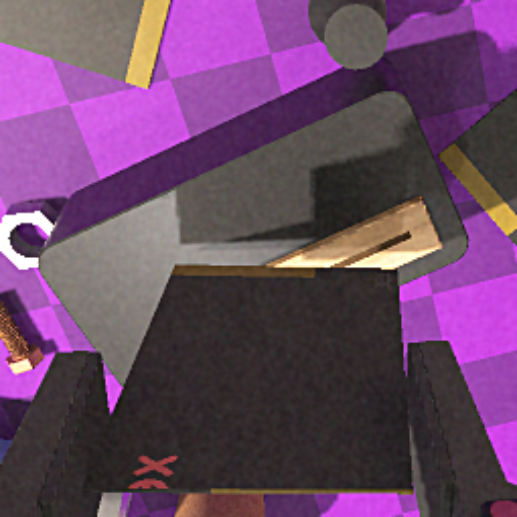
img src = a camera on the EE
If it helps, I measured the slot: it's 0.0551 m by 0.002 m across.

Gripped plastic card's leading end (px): (287, 267)
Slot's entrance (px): (311, 278)
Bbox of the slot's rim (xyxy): [214, 231, 410, 323]
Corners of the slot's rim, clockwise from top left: (214, 317), (407, 231), (410, 238), (217, 323)
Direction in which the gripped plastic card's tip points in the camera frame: [-0.04, -0.47, 0.88]
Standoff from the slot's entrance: 6.1 mm
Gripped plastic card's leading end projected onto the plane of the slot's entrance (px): (286, 257)

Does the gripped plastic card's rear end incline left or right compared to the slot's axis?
Left

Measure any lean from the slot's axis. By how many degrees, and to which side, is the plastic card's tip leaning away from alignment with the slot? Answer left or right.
5 degrees, right

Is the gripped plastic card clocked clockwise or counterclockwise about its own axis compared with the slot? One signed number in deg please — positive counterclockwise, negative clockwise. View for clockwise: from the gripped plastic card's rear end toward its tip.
-25

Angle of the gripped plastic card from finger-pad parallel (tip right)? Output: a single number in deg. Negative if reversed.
5

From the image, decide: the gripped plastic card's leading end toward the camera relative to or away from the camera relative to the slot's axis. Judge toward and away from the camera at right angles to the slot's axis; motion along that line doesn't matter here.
Toward

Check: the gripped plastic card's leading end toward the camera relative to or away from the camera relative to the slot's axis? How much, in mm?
Toward, 6.2 mm
